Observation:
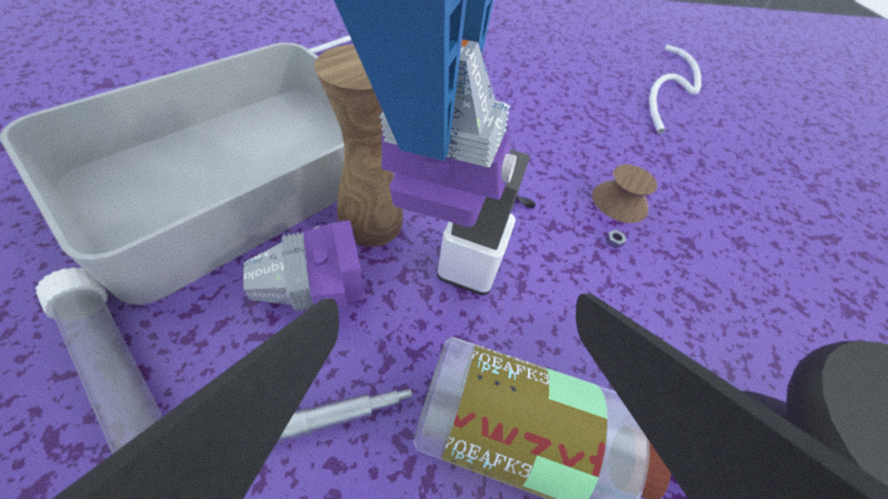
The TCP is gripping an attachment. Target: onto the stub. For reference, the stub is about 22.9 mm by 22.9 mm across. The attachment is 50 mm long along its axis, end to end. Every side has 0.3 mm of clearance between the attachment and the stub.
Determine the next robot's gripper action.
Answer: Tilt the attachment's upper end 6° right and 5° to the far side, pivoting on its leading end. Move the attachment 17.1 mm right and 22.0 mm to the far side. Then guide it straight on.

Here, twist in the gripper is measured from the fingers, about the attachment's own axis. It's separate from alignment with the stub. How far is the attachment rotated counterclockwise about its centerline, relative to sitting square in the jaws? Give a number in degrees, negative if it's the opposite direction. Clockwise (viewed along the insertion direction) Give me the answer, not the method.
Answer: 0

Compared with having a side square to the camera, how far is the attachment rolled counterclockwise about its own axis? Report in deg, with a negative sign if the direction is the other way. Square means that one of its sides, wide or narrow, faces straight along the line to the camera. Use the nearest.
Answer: -21
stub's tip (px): (497, 163)
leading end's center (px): (446, 186)
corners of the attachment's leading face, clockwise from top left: (423, 149), (497, 168), (472, 229), (390, 205)
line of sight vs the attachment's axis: 43°
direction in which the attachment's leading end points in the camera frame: [0.01, 0.55, 0.83]
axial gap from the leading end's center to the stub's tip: 3.0 mm
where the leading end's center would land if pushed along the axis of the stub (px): (445, 192)
